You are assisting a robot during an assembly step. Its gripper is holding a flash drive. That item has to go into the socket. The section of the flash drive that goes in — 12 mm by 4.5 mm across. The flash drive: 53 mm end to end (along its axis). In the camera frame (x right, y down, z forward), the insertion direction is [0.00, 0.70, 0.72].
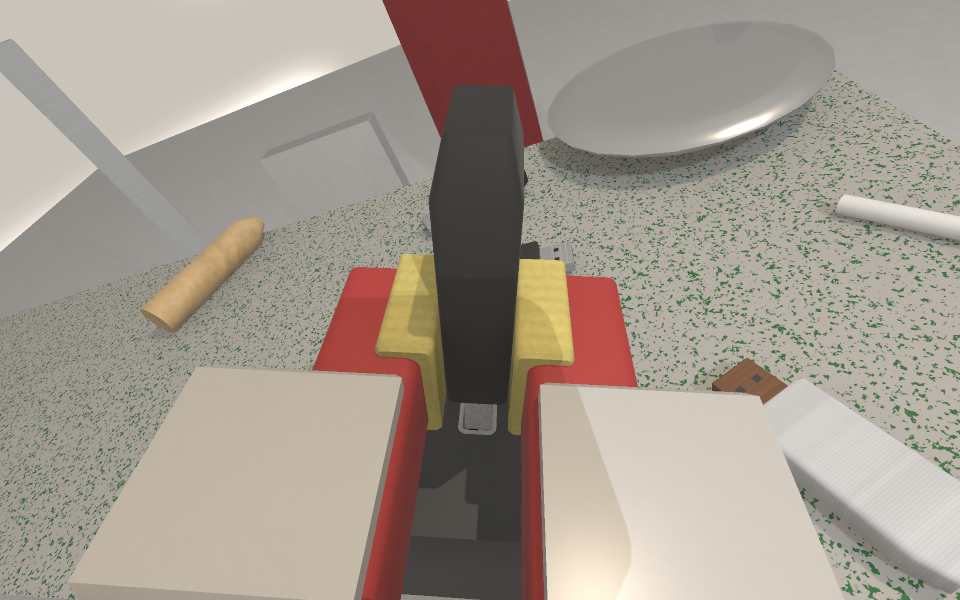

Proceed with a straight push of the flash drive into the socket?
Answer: Yes. It's lined up and straight, so guide it straight in.
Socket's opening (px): [479, 398]
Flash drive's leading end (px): [480, 399]
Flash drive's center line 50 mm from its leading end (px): [480, 139]
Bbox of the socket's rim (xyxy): [462, 369, 494, 431]
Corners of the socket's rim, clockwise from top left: [467, 369], [494, 370], [491, 431], [462, 429]
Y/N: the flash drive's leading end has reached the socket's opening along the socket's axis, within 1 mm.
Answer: Yes
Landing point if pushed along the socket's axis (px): [480, 399]
